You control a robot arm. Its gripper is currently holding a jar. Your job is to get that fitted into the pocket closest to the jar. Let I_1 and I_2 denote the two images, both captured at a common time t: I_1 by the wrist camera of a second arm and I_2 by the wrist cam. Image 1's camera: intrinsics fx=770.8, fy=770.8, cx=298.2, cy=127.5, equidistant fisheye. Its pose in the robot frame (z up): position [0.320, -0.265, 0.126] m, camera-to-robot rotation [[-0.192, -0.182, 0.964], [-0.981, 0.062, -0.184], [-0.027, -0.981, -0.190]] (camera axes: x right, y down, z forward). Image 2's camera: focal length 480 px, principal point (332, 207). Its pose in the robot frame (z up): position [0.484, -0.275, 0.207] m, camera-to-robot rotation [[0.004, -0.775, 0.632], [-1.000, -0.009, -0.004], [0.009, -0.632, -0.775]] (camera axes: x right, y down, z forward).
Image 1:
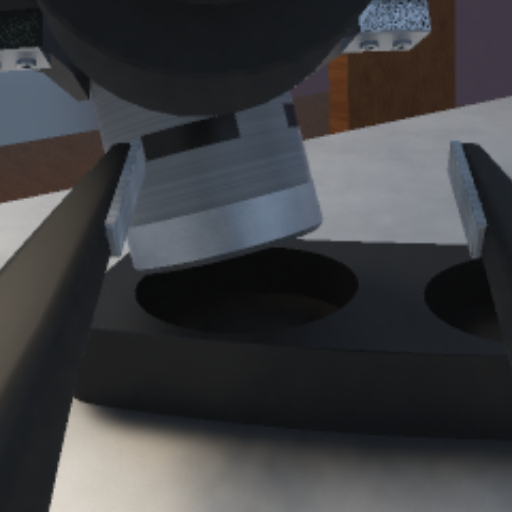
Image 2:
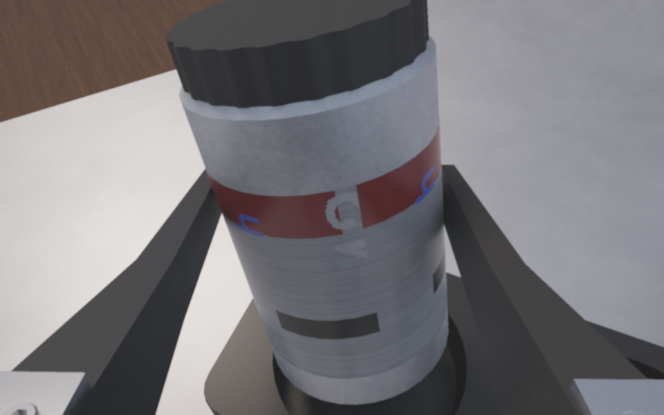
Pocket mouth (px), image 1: (246, 284)
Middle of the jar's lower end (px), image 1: (230, 249)
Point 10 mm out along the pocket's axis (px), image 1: (244, 256)
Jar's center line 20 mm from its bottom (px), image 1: (215, 191)
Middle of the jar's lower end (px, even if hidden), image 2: (359, 328)
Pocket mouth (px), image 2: (369, 353)
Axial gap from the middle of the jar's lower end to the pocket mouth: 11.0 mm
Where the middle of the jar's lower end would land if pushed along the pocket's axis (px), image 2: (357, 340)
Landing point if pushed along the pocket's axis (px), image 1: (231, 279)

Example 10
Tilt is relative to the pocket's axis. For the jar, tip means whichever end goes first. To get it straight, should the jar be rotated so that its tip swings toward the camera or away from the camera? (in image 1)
Away from the camera

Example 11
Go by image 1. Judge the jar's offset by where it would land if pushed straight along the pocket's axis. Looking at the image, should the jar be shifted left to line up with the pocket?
No

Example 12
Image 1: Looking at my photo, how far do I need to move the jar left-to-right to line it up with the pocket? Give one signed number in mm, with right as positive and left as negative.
+4.8 mm

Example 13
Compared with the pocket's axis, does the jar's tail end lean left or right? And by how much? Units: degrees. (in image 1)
12 degrees left

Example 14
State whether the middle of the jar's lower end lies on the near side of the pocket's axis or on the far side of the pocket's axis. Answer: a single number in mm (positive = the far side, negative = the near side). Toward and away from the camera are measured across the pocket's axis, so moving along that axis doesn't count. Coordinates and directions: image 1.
4.7

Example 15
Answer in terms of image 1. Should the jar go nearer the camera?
Yes
